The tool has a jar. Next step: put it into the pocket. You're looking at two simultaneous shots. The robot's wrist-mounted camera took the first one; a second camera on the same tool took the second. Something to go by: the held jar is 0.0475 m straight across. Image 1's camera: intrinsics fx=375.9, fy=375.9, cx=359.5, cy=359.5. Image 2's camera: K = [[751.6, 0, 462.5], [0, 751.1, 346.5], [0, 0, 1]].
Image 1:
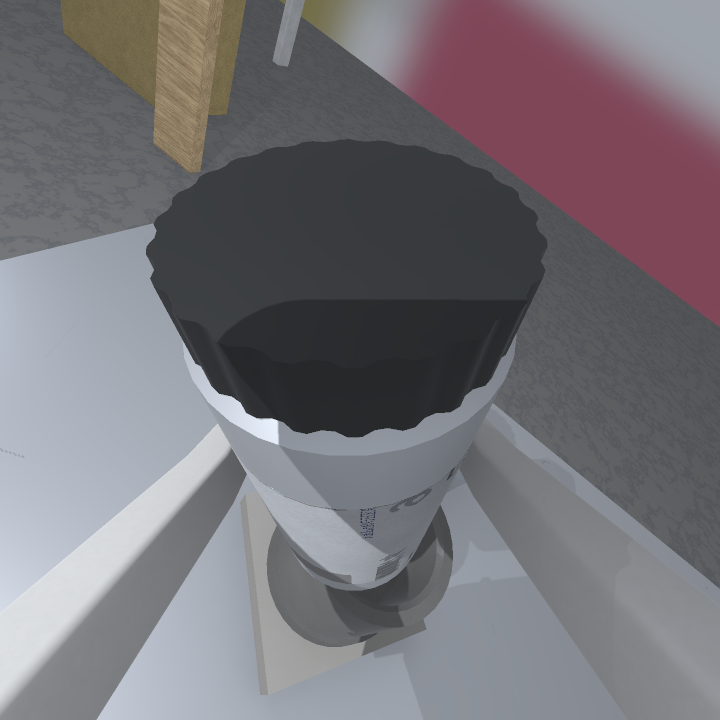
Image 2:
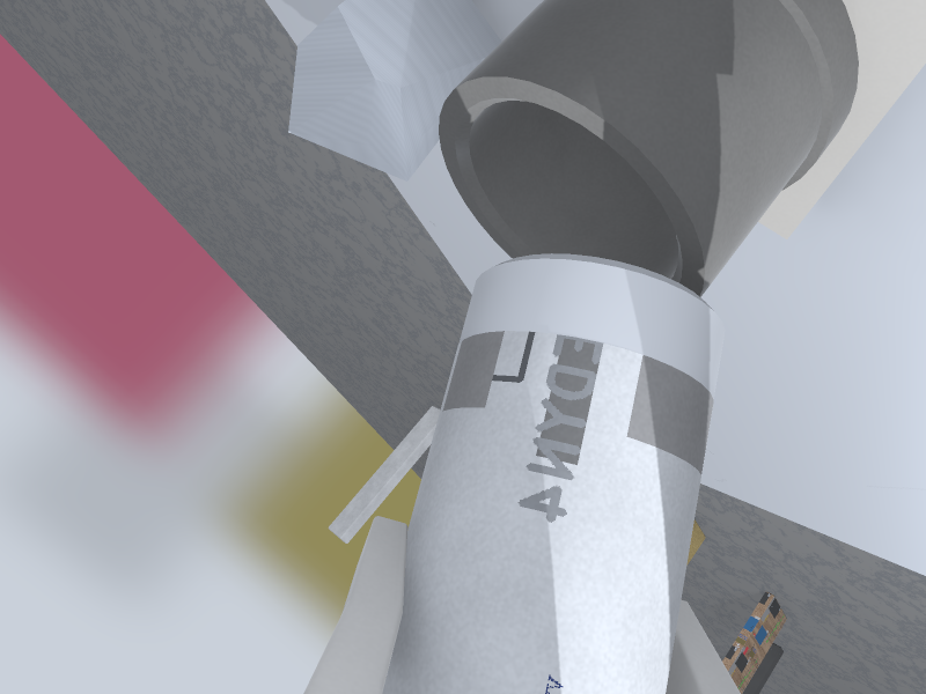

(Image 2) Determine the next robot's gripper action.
Swing the jar's rear end 25° to the left, pivoting on its leading end. Move the jar 16.8 mm to the left and 2.6 mm toward the viewer. Then slide it straight in.
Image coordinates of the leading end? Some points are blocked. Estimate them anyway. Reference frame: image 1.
[354, 513]
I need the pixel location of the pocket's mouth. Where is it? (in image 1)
[385, 529]
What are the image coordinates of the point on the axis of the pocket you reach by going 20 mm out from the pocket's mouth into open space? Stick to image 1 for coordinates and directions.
[412, 512]
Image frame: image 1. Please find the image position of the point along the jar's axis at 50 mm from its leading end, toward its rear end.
[353, 450]
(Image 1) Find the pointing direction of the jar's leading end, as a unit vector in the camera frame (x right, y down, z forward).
[-0.01, 0.63, 0.78]
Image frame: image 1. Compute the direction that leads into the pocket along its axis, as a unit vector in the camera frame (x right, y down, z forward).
[-0.42, 0.60, 0.68]
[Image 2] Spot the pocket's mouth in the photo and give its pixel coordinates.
[561, 213]
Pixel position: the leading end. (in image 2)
[596, 306]
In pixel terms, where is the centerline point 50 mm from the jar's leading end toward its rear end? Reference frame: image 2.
[539, 570]
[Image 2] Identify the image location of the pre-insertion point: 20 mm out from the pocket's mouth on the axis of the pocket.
[497, 285]
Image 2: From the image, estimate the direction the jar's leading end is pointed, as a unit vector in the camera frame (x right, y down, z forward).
[0.25, -0.93, 0.28]
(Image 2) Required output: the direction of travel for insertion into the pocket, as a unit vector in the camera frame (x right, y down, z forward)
[0.63, -0.72, 0.29]
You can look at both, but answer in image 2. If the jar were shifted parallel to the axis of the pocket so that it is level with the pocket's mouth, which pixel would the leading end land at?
[623, 273]
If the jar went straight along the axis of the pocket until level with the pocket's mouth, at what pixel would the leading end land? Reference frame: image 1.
[344, 521]
